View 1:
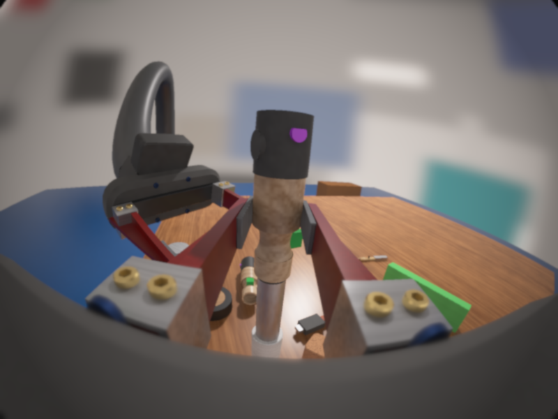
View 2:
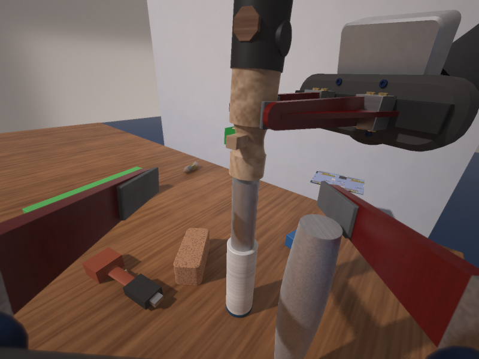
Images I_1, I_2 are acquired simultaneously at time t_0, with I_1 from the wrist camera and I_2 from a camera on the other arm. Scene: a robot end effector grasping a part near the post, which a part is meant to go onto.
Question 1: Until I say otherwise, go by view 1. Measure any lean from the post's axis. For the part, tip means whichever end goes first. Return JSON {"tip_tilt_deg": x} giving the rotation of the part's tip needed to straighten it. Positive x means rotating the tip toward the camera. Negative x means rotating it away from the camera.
{"tip_tilt_deg": 3}

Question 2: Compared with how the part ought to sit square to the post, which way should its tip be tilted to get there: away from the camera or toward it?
Toward it

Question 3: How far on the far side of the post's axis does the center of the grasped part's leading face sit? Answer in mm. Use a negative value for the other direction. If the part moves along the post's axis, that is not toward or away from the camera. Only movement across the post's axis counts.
0.1

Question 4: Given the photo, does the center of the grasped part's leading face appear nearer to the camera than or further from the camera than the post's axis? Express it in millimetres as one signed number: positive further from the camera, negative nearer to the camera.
0.1
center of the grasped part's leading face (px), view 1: (272, 271)
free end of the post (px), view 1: (271, 275)
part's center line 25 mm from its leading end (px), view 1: (275, 233)
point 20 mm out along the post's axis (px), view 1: (274, 246)
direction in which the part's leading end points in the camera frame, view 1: [-0.08, 0.94, 0.34]
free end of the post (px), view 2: (246, 178)
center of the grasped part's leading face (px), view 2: (246, 174)
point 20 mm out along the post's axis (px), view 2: (247, 147)
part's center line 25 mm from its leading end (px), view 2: (250, 133)
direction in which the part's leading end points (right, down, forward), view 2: [-0.08, 0.90, 0.42]
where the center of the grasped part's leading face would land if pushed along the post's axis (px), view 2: (246, 178)
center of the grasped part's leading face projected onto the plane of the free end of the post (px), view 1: (271, 275)

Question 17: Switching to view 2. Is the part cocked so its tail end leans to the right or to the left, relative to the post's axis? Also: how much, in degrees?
right, 2 deg

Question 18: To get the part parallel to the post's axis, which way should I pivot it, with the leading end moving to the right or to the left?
right

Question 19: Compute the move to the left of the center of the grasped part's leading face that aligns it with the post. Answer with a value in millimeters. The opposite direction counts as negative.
-0.1
